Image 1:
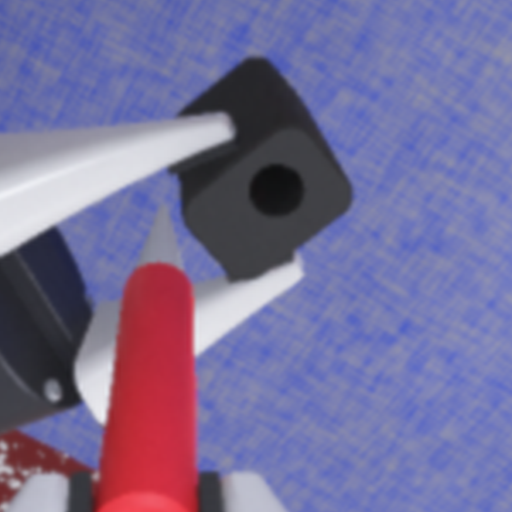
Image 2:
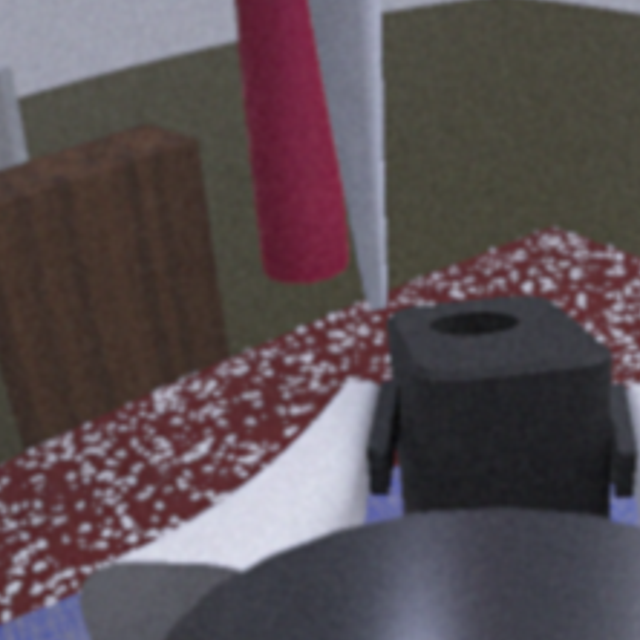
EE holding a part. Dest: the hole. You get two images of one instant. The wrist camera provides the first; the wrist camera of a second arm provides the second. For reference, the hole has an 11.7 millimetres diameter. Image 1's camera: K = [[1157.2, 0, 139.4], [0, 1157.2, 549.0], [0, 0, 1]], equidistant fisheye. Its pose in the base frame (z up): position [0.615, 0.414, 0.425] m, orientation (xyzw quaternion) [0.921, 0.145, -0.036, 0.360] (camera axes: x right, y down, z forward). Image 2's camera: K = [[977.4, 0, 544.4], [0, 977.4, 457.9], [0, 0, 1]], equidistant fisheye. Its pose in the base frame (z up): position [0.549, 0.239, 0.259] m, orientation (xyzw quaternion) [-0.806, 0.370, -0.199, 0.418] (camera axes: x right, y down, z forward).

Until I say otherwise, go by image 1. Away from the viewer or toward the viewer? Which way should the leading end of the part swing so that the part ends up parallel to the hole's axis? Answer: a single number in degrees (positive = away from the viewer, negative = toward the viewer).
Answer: -2

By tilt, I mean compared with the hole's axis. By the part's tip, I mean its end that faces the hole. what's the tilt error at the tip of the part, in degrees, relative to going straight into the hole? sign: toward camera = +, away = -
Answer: -2°

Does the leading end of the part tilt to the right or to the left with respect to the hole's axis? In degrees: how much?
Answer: Right, 1°

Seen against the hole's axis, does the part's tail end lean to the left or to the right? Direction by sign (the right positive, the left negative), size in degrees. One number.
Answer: -1

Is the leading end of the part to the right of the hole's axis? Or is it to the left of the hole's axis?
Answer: Left

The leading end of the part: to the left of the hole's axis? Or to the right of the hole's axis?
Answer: Left
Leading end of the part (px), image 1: (163, 209)
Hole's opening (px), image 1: (276, 190)
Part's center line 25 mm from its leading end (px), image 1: (161, 246)
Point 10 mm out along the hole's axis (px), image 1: (281, 205)
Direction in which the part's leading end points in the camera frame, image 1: [0.03, -0.54, 0.84]
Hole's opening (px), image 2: (474, 323)
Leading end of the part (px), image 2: (377, 306)
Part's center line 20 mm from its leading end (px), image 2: (356, 118)
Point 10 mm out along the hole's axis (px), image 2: (471, 247)
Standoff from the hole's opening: 8.2 mm
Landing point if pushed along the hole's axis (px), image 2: (383, 379)
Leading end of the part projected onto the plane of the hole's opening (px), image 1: (162, 197)

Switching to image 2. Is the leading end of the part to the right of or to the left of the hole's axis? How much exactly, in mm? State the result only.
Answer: Left, 11.1 mm

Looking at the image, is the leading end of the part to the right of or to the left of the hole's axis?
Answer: Left
